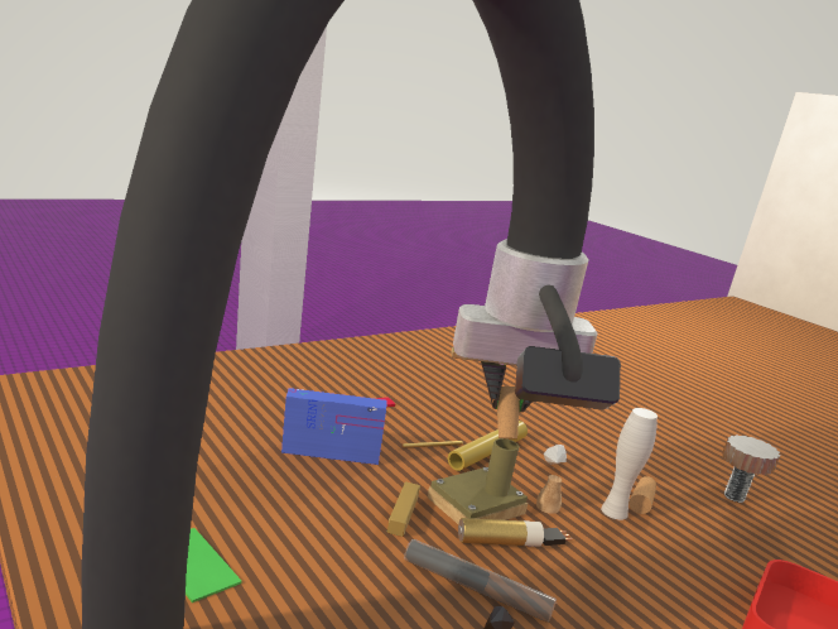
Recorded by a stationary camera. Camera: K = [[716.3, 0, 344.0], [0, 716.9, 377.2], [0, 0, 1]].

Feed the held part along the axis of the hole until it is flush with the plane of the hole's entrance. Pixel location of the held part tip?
(506, 445)
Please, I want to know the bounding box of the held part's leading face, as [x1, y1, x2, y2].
[498, 437, 517, 438]
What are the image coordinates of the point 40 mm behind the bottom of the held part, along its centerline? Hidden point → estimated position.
(508, 393)
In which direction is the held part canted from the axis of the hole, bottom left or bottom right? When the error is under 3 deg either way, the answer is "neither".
right
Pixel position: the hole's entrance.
(506, 444)
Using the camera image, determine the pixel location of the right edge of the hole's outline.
(517, 446)
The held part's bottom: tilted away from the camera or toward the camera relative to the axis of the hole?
toward
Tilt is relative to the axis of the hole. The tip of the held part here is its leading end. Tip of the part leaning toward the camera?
Yes
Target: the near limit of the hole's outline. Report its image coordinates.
(505, 449)
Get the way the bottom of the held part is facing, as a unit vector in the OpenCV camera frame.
[-0.04, 0.99, -0.13]
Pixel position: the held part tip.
(508, 438)
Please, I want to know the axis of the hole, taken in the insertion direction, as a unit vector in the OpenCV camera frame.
[-0.11, 0.91, 0.40]
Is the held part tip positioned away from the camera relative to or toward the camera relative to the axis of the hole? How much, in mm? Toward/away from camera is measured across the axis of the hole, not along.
Hard to tell from this view: probably between 5 mm toward and 7 mm away. A closer look or another angle would help.
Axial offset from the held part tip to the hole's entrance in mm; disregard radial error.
7 mm
